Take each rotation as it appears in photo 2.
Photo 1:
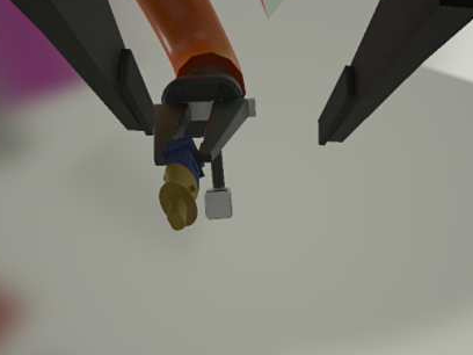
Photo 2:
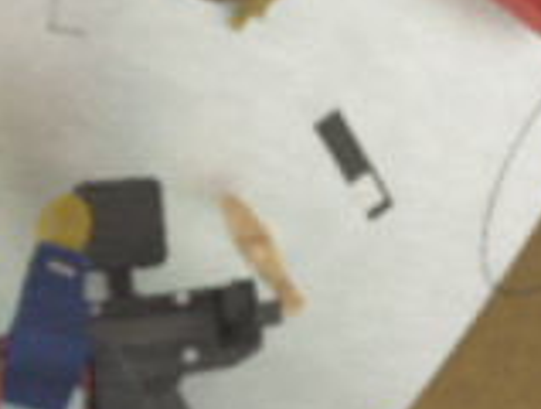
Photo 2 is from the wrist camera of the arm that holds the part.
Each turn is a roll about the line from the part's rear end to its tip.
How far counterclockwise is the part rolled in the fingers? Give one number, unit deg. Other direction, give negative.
-16

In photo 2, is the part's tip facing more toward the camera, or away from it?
away

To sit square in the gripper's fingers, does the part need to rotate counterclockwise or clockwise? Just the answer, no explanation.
counterclockwise
